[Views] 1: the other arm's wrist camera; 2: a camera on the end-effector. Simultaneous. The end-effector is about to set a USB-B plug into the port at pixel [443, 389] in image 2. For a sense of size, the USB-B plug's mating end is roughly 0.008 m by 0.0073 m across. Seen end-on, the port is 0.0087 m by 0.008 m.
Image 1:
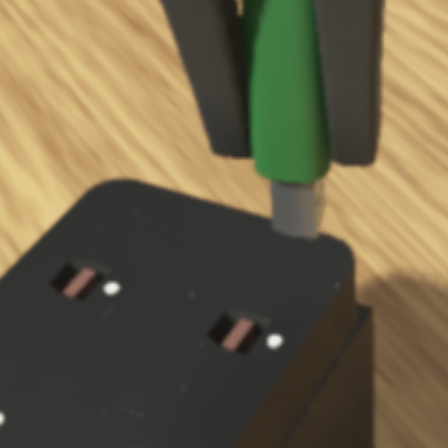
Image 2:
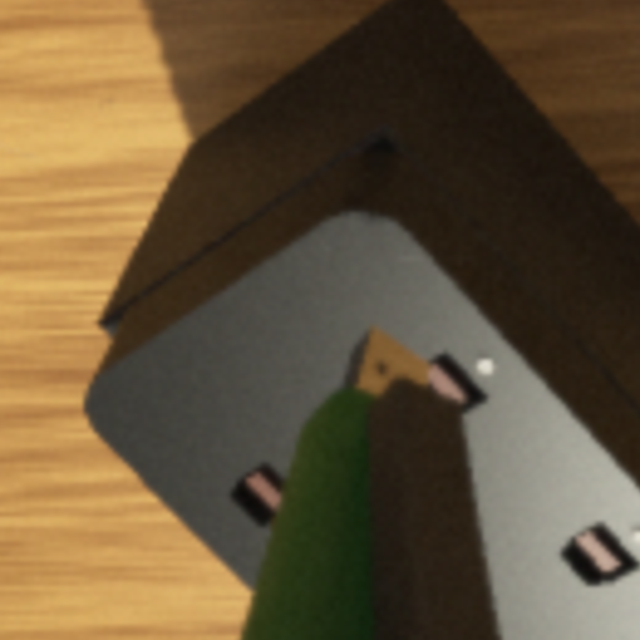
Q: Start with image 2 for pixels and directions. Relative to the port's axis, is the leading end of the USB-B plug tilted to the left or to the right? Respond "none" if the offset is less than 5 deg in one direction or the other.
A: none
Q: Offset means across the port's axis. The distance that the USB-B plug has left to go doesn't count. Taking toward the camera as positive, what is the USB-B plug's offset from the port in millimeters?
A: 13.3 mm
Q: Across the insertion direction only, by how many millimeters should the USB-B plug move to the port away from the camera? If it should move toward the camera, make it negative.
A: +13.3 mm
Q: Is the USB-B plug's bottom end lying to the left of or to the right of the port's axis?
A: Left
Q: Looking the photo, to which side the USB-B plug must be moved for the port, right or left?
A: Right
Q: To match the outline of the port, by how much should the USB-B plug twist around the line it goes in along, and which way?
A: Clockwise, 16°.
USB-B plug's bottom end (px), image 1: [298, 221]
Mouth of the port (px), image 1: [237, 330]
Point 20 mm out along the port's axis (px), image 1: [224, 234]
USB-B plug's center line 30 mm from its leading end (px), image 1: [290, 53]
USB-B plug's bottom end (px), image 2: [384, 364]
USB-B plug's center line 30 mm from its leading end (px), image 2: [335, 585]
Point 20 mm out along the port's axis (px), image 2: [428, 518]
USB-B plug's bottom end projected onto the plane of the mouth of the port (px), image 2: [397, 291]
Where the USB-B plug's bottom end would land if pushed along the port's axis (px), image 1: [303, 281]
